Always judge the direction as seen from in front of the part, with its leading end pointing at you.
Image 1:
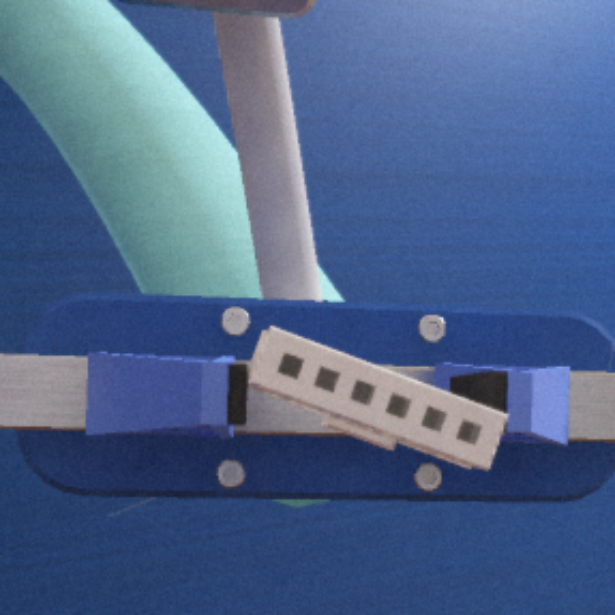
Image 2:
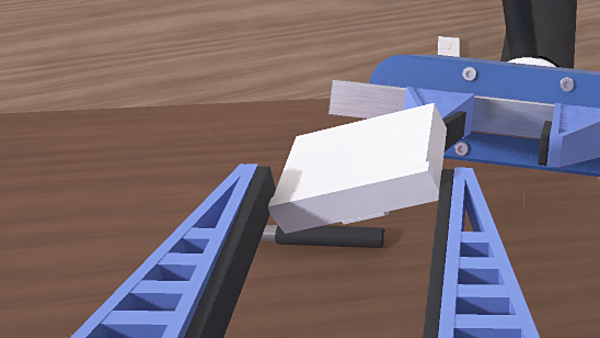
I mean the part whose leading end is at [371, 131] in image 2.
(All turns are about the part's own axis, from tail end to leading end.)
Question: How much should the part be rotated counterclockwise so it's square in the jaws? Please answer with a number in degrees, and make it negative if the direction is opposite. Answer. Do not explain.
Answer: 18.8
